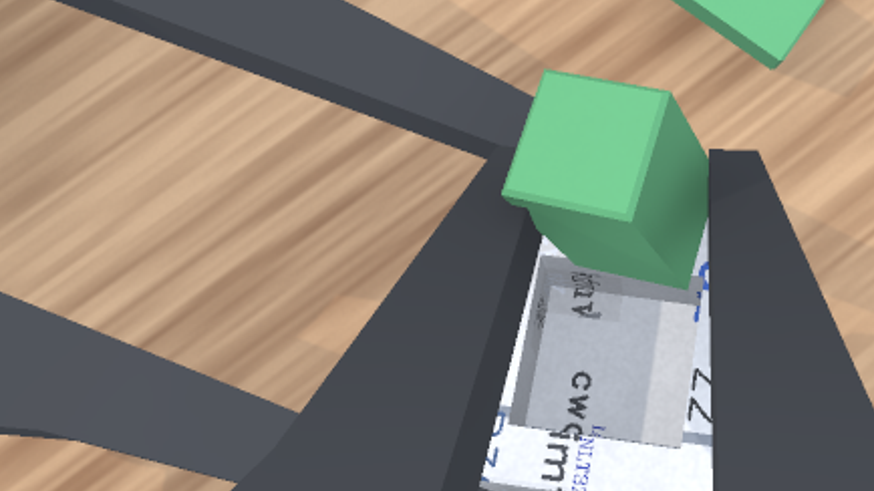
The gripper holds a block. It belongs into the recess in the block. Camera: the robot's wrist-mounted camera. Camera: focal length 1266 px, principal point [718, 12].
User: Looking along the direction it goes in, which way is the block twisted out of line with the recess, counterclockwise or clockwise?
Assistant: It's twisted 8° clockwise out of line.
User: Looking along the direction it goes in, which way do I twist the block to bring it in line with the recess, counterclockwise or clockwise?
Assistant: Twist it 8° counterclockwise.
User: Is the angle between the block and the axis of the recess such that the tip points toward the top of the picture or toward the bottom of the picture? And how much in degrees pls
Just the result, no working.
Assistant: Down, 1°
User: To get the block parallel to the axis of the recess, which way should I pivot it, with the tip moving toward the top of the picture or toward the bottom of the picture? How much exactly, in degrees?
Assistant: Up, 1°
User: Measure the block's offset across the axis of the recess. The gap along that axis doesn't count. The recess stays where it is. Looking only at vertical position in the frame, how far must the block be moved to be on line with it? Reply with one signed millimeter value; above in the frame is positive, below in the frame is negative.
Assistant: -15.0 mm
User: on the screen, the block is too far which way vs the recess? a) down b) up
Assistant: b
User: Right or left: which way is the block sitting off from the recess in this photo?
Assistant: right
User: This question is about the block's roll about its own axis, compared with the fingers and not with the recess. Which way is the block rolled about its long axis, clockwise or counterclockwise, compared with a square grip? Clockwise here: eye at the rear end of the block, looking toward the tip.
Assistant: Clockwise
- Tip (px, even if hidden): [648, 222]
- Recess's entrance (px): [608, 348]
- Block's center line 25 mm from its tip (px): [594, 153]
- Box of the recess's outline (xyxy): [507, 254, 704, 449]
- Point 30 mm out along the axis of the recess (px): [597, 291]
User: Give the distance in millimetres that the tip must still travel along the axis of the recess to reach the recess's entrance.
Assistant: Hard to tell from nearly end-on: about 0 to 10 mm. A side view would settle it.
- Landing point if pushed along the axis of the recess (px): [649, 230]
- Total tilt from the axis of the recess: 13°
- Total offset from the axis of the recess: 15.7 mm
